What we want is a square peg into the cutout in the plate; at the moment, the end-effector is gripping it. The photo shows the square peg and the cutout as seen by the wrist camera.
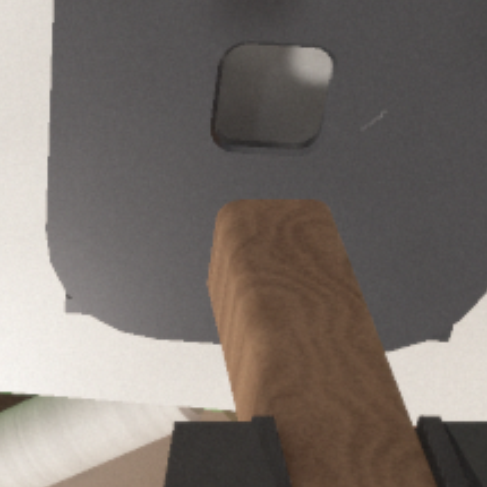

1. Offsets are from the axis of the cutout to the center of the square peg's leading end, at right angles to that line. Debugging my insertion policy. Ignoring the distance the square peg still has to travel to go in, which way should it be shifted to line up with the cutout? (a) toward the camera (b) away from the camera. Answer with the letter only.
b
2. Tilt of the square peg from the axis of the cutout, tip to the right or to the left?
left
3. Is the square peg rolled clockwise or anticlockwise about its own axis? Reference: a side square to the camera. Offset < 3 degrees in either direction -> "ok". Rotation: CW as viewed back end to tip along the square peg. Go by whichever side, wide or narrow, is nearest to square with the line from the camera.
clockwise
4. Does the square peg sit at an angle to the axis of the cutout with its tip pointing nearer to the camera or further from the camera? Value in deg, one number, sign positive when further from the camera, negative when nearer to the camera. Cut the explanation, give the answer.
-2
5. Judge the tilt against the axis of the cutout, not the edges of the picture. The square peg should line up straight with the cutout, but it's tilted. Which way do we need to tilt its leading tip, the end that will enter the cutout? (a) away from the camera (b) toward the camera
a
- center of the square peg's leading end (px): (267, 250)
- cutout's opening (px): (272, 100)
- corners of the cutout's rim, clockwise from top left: (225, 45), (337, 51), (317, 153), (212, 146)
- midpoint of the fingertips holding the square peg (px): (334, 459)
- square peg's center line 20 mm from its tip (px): (297, 347)
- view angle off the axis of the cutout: 25 degrees
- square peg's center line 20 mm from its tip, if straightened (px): (272, 346)
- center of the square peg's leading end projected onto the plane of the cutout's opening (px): (260, 97)
